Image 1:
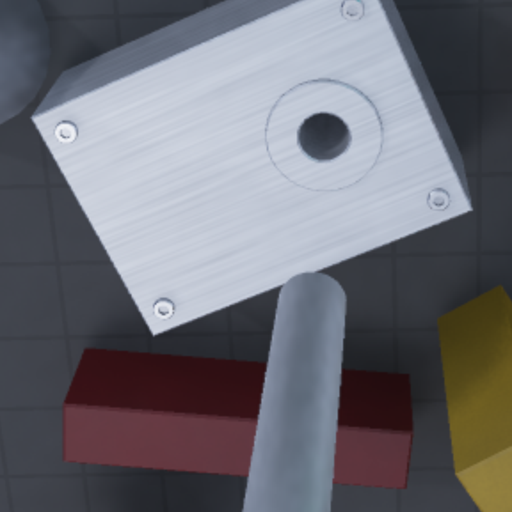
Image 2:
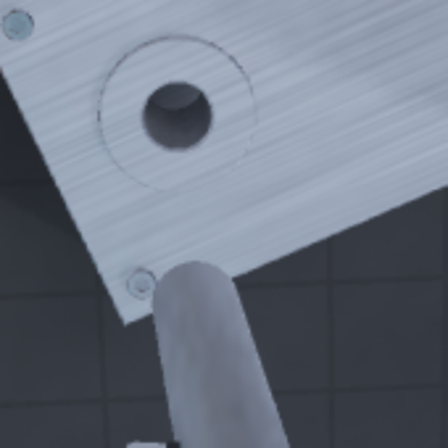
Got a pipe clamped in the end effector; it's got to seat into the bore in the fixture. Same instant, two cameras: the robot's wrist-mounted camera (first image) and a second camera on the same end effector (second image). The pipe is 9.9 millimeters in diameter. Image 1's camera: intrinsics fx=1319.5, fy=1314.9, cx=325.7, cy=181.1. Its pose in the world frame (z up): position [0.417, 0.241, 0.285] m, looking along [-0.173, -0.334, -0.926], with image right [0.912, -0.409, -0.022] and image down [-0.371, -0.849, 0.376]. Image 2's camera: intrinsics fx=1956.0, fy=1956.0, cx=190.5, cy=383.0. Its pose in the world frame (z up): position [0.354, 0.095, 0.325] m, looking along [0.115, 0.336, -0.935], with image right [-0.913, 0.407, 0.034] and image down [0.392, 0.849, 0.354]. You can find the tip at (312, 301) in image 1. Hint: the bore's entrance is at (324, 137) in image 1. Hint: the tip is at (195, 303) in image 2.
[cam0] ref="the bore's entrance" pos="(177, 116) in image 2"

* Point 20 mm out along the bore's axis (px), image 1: (321, 174)
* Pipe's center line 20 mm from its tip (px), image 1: (303, 377)
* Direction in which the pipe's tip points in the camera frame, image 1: [0.05, -0.42, 0.90]
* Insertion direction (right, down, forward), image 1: [0.02, -0.38, 0.93]
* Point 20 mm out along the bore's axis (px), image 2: (181, 148)
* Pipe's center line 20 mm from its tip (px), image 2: (207, 353)
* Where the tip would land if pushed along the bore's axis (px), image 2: (176, 139)
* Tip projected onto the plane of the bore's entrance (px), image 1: (325, 121)
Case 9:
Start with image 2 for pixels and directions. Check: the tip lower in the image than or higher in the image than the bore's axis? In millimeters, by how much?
3 mm lower
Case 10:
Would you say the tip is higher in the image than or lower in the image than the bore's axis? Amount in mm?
3 mm lower
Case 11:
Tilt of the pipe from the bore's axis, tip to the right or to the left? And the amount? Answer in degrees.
2° left
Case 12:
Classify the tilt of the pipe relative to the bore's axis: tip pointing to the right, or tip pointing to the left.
Left
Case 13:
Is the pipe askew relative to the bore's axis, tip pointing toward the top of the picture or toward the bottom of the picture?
Down
